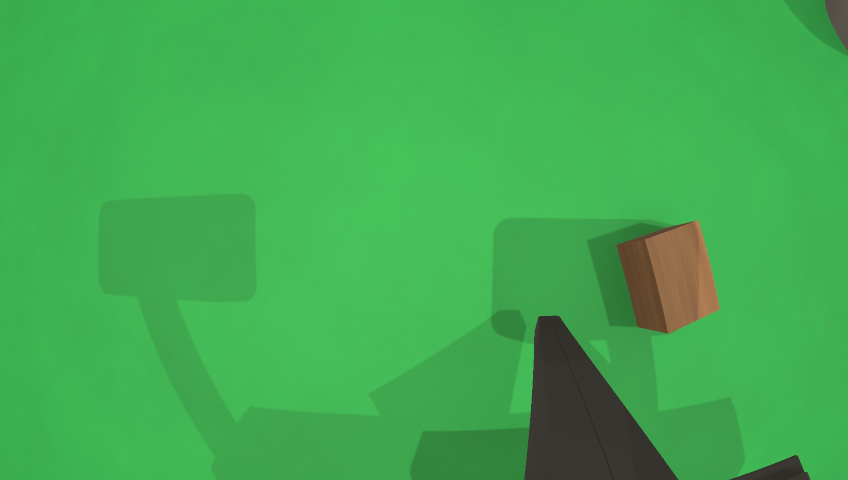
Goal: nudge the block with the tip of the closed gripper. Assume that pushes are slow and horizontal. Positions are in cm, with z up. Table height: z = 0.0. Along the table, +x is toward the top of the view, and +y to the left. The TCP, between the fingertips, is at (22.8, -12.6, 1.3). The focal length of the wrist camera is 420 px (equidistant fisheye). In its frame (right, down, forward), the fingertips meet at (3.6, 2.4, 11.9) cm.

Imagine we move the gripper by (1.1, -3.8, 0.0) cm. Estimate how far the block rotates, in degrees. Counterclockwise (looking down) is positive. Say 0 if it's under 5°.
0

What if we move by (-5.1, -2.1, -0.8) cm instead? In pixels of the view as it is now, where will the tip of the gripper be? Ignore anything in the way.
(592, 460)
